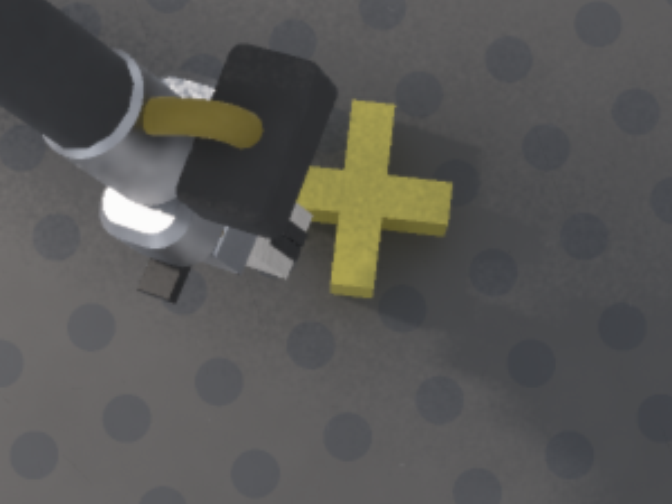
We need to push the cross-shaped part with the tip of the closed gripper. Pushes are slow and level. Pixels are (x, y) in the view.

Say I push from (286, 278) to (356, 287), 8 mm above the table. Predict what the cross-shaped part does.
It slides, and turns counterclockwise by about 20° (seen from above).

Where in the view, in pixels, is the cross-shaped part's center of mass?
(362, 200)
